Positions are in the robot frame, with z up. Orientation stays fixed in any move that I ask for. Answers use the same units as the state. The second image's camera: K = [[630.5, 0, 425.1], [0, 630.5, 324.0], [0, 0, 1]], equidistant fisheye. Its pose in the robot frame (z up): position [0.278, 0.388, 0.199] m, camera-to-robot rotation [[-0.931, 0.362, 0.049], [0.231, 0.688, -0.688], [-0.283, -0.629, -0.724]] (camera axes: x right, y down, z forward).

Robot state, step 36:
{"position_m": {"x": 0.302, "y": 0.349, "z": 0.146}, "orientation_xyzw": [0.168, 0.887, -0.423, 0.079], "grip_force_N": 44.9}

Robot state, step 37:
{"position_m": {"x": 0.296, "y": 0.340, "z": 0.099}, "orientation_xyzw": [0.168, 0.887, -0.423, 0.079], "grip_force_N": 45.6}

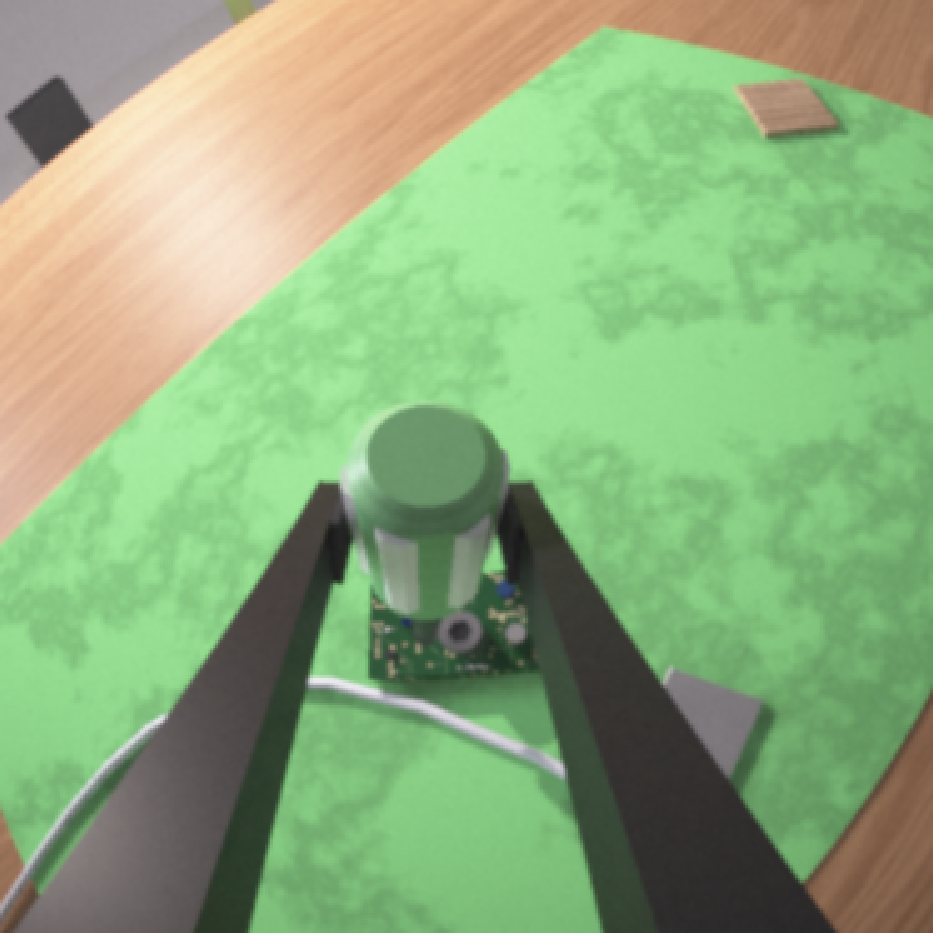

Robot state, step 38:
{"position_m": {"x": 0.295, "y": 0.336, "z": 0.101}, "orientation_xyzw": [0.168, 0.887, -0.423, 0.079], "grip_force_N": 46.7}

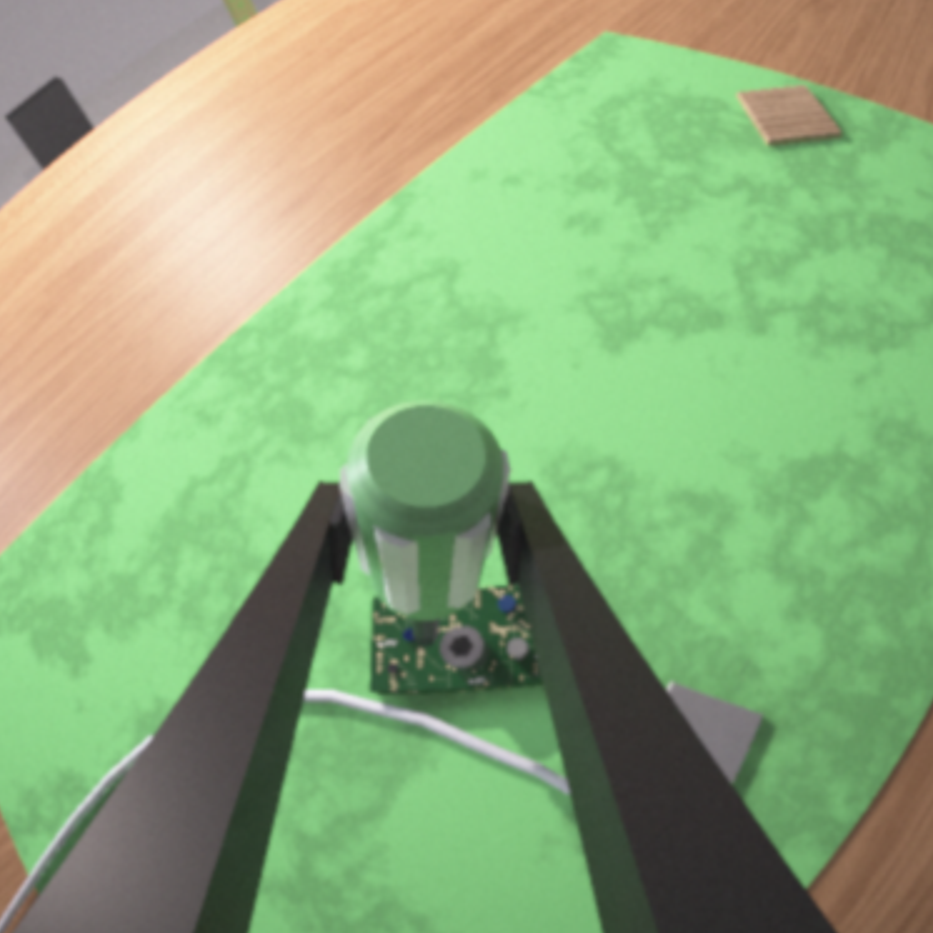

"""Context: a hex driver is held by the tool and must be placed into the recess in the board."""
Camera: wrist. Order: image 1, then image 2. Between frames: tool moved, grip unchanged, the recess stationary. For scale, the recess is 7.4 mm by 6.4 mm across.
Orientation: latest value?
[0.168, 0.887, -0.423, 0.079]
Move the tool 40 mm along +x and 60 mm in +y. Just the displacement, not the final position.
{"x": 0.040, "y": 0.060, "z": 0.000}
